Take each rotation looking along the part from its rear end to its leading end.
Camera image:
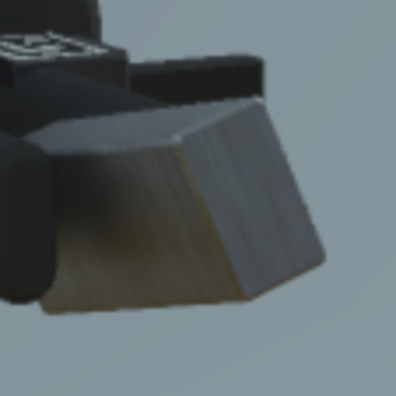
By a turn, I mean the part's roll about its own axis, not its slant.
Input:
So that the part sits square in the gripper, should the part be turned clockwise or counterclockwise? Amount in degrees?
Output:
Counterclockwise, 16°
